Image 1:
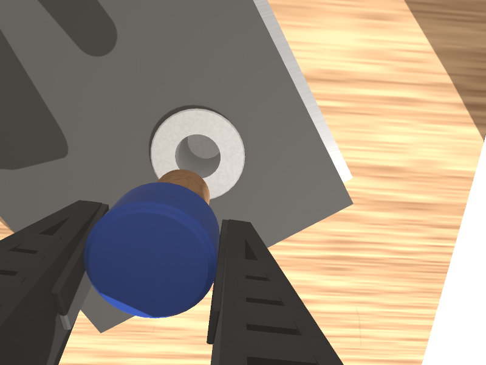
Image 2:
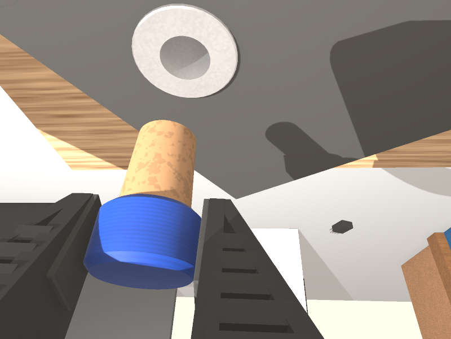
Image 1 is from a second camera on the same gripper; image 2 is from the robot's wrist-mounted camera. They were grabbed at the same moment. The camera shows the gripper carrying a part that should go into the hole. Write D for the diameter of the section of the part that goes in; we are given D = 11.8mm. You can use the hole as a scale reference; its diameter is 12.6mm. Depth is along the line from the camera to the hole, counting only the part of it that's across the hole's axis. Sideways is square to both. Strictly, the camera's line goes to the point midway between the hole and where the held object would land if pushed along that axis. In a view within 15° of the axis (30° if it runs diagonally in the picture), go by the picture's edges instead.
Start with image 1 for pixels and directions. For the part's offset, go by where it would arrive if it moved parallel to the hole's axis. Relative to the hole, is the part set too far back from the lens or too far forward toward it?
Too far back from the lens, 1.5 mm.
